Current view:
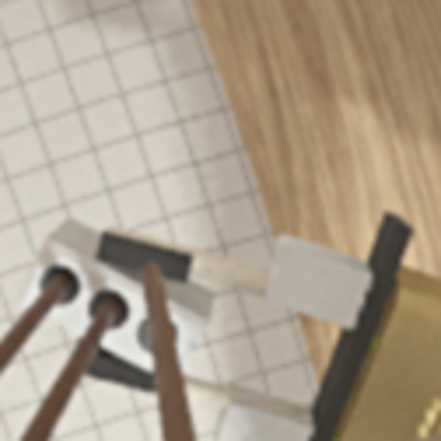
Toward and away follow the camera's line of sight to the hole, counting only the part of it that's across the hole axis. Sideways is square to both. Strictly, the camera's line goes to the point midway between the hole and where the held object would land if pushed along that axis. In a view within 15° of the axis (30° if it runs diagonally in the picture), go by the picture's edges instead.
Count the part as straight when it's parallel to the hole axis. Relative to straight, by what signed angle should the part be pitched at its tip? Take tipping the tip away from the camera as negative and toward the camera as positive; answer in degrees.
+4°

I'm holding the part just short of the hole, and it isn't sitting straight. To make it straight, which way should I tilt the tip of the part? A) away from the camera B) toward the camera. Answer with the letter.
B

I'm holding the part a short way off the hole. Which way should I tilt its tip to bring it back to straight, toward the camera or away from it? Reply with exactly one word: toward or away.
toward

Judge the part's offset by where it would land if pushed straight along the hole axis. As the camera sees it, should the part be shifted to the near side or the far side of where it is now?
the far side

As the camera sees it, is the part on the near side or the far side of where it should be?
the near side

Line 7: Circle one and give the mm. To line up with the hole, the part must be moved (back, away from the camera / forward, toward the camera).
Back, away from the camera, 20.6 mm

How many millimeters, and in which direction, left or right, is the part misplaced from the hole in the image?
9.1 mm, left

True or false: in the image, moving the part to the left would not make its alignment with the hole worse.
False

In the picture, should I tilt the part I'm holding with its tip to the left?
No
